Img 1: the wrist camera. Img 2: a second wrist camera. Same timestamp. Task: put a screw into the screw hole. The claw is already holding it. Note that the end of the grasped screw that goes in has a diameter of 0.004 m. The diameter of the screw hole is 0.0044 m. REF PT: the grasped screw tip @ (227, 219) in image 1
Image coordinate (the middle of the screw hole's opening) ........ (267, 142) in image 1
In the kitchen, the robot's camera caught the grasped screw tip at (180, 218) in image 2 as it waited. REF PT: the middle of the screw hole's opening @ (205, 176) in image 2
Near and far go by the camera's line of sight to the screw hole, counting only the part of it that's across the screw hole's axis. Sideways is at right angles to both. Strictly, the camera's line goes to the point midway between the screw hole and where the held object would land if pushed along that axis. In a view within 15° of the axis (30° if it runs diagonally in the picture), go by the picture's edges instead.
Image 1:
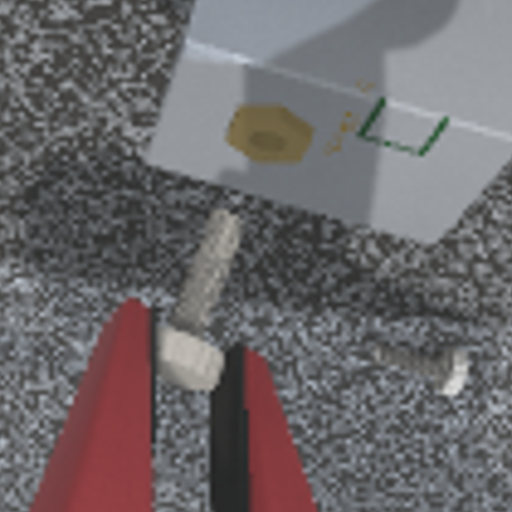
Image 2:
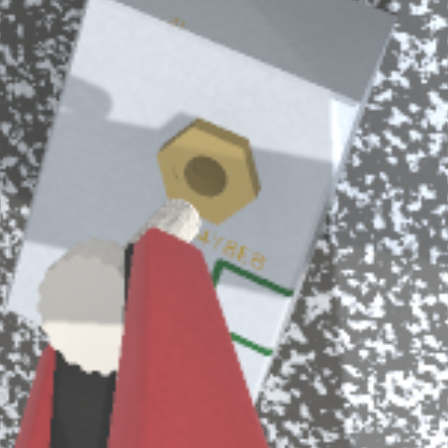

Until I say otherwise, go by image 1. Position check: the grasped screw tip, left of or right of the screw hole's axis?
left

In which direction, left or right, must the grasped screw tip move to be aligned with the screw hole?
right

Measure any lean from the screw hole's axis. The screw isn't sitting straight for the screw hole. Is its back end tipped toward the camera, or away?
Away

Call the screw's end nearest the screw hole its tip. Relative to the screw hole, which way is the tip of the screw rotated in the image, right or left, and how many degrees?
Right, 6 degrees

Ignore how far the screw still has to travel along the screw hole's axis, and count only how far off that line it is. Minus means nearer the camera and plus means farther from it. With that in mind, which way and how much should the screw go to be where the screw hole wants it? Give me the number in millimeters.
+0.8 mm

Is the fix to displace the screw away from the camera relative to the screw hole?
Yes

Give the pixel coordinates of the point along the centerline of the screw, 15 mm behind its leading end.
(181, 343)

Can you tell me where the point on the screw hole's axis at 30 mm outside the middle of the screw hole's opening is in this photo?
(211, 384)

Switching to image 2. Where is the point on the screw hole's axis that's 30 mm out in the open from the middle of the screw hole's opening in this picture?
(91, 367)

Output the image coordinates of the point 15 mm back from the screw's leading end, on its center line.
(110, 294)

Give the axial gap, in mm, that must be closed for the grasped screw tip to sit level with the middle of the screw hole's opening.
11.3 mm

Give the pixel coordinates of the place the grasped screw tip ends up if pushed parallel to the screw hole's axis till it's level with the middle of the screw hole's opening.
(216, 158)

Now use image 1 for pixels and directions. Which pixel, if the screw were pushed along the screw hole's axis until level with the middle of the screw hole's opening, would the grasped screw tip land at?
(248, 134)

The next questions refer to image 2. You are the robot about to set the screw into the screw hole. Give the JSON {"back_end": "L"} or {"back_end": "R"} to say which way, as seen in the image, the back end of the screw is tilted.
{"back_end": "L"}

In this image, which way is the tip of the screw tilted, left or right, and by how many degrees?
Right, 7 degrees

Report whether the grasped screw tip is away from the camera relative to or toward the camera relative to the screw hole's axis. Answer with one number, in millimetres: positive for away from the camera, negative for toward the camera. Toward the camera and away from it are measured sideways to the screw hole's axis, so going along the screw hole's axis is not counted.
-2.5

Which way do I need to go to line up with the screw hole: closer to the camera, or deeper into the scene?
Deeper into the scene.

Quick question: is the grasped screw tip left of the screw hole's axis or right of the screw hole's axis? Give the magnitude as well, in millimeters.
0.0 mm
